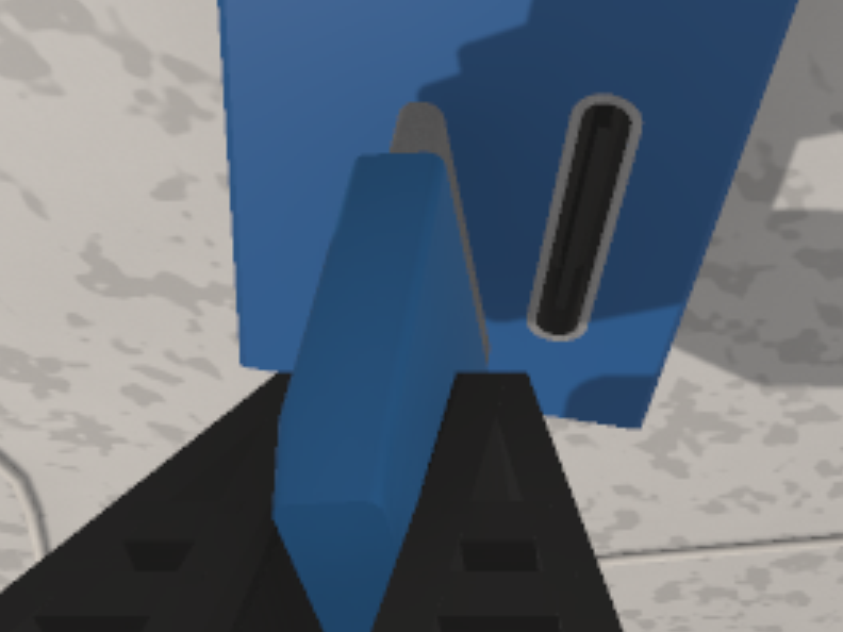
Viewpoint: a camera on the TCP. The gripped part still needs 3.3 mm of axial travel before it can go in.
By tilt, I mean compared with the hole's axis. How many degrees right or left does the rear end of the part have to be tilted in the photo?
3° left.
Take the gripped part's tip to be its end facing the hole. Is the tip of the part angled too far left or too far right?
Too far left
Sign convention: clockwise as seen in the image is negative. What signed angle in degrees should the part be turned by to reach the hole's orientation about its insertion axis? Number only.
-15
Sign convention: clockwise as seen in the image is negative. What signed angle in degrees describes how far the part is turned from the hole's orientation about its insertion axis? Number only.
15
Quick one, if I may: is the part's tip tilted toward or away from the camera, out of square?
Away
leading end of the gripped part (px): (448, 241)
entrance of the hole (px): (579, 230)
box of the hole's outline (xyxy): [533, 101, 635, 336]
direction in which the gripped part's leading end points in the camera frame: [-0.07, -0.68, 0.73]
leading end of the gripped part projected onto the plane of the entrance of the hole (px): (453, 218)
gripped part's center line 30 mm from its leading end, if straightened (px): (387, 501)
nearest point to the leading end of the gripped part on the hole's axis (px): (576, 253)
